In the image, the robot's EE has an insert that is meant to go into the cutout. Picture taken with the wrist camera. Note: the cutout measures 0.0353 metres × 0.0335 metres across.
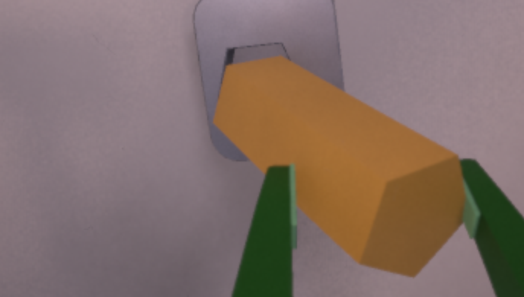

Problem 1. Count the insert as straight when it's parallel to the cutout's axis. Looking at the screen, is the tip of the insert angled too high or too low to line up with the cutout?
Too high

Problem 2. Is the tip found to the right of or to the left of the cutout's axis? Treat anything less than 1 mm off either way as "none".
Right

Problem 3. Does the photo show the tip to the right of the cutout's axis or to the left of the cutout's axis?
Right

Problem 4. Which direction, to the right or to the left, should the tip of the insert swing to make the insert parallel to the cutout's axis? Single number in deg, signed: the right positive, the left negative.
31.3

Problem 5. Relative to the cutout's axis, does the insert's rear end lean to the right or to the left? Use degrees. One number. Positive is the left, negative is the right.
-31.3

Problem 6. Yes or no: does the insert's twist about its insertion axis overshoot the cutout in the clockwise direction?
Yes
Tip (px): (256, 98)
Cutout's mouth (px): (259, 83)
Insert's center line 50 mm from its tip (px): (328, 153)
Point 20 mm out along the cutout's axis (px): (253, 94)

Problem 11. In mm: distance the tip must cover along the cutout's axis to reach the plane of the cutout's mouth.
Can't tell exactly from nearly end-on: probably 16 to 40 mm. A look from the side would help.
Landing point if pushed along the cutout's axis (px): (263, 84)
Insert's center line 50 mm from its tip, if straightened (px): (235, 142)
